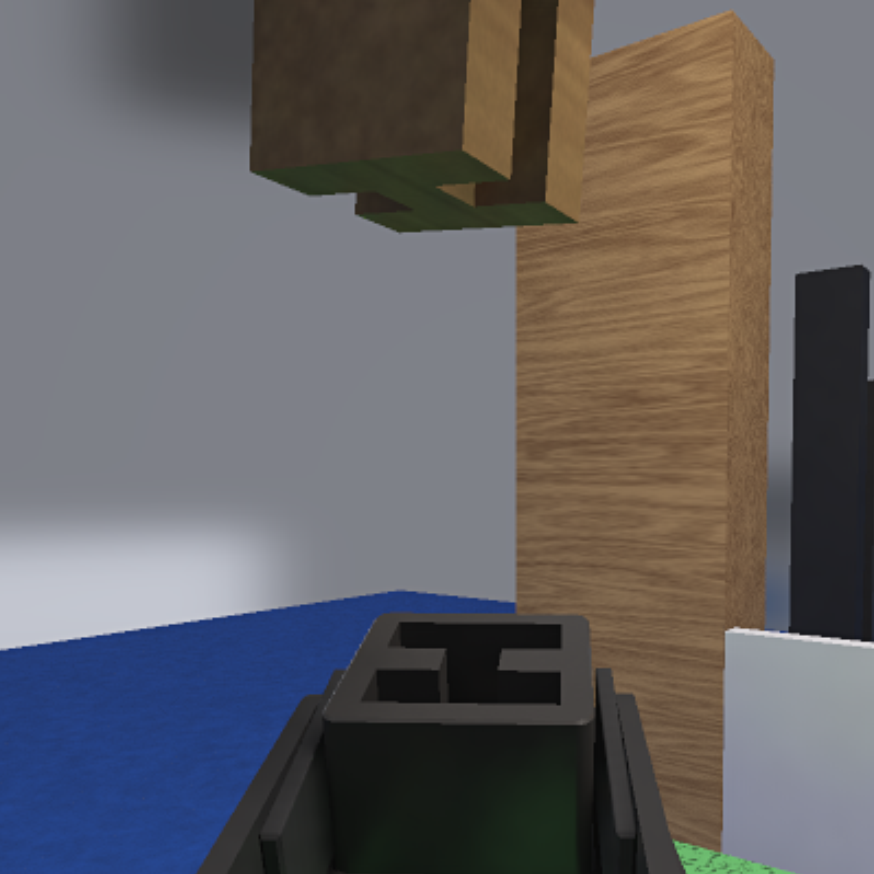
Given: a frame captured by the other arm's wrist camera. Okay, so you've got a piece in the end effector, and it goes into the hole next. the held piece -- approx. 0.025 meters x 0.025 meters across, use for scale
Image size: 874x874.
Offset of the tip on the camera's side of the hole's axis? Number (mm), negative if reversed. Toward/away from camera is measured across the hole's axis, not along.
+12.2
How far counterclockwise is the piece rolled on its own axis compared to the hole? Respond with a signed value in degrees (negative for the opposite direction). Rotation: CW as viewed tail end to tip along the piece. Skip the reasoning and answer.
-25
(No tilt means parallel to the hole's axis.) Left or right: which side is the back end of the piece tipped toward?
Right
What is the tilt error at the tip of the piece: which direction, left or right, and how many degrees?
Left, 5°
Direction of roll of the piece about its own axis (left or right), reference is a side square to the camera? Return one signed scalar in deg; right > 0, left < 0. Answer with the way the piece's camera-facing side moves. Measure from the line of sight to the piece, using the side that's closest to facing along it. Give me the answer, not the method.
-35
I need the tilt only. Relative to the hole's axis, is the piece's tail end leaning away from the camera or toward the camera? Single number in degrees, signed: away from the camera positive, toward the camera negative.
+10
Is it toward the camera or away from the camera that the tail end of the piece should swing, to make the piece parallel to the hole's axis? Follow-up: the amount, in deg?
toward, 10 degrees
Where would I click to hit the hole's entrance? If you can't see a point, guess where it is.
(471, 659)
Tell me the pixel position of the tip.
(425, 199)
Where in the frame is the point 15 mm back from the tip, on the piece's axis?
(432, 50)
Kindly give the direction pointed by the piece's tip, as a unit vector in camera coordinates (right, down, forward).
[-0.07, 0.99, 0.11]
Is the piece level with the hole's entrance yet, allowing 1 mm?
no
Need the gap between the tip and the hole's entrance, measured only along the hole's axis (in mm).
59.9 mm
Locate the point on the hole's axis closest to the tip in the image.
(458, 208)
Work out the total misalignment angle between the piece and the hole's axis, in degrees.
11 degrees
